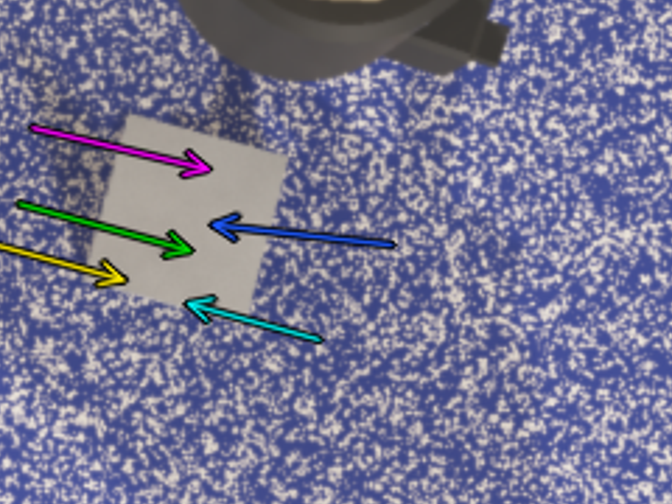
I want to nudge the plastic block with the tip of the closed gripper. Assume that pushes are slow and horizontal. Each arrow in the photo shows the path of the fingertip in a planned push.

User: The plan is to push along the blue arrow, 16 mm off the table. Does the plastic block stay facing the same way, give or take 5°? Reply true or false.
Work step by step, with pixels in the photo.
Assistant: The push goes from (392, 245) to (213, 224).
In the photo, it goes mostly left.
The center of mass is at (180, 221).
The push's line passes through the center of mass.
Pushing left, through the center of mass, slides it with almost no turn.
Answer: true
